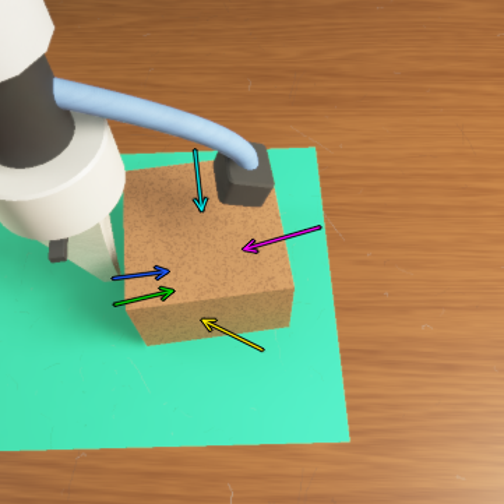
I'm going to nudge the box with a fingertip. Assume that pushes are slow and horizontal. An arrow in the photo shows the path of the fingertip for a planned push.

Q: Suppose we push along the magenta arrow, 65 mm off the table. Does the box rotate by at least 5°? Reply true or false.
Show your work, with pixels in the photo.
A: The push goes from [319, 227] to [244, 249].
In the photo, it goes mostly left.
The center of mass is at [207, 250]. Projected to the push's height, it's at [203, 230].
The push's line passes below the center of mass.
Pushing left, below the center of mass, turns it clockwise.
Answer: true
